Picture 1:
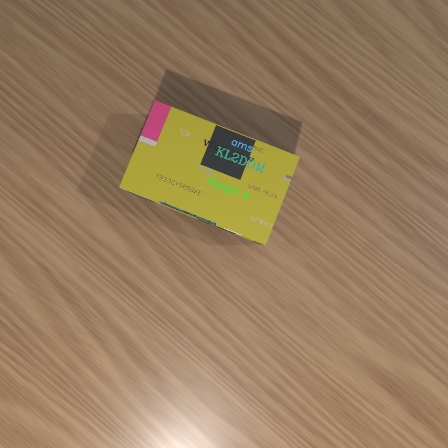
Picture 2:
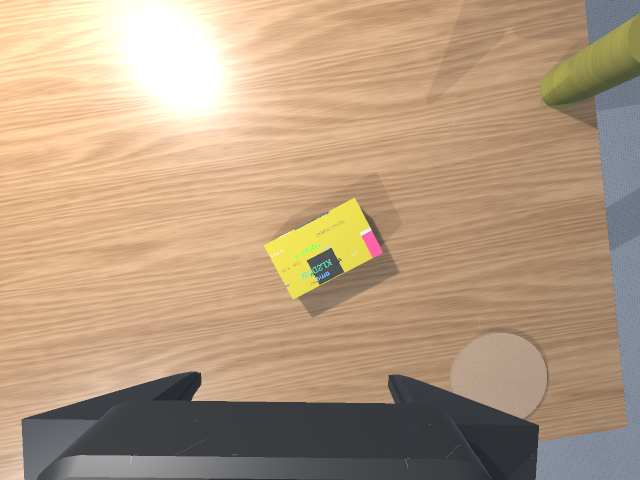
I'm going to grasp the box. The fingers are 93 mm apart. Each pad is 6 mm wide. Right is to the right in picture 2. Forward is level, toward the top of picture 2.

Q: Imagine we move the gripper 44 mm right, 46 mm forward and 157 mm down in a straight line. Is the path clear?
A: No.
